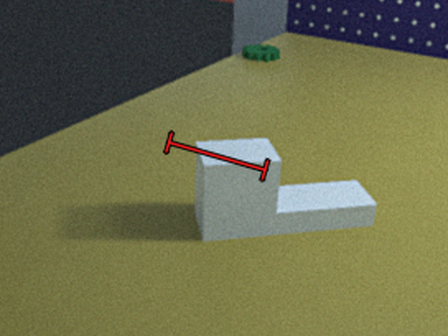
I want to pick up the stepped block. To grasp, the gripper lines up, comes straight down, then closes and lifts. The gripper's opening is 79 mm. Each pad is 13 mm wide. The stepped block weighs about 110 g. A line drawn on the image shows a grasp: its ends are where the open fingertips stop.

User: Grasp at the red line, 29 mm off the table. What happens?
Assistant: A finger hits the stepped block on the way in.
